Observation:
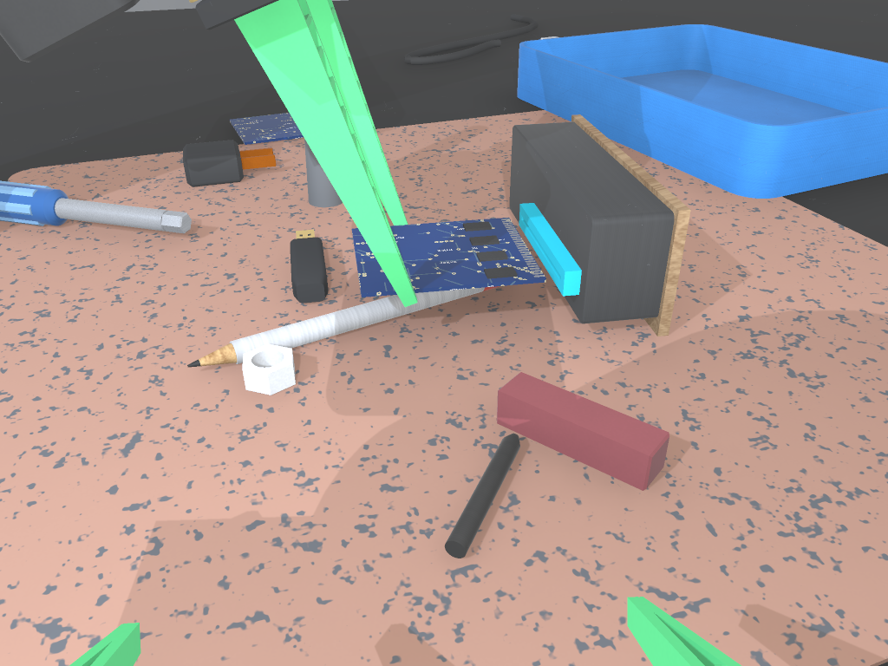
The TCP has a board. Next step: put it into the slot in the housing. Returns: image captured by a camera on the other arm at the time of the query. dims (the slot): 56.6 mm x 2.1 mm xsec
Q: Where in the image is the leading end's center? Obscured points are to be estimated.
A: (526, 247)
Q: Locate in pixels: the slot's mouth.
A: (539, 246)
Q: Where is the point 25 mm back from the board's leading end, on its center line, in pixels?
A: (462, 252)
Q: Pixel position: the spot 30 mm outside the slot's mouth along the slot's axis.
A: (463, 251)
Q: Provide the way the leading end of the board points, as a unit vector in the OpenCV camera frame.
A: [0.99, -0.09, 0.13]
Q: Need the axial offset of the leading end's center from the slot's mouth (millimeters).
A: 5.3
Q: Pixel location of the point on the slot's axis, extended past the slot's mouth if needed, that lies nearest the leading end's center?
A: (526, 247)
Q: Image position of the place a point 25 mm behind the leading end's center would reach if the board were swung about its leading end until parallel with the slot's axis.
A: (462, 252)
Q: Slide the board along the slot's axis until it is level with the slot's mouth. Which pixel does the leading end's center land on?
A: (539, 246)
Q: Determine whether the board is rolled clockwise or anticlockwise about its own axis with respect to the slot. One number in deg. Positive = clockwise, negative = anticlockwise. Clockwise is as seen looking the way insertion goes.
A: 0
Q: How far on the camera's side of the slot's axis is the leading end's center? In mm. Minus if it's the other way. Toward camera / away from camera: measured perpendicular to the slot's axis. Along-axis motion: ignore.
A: 0.1
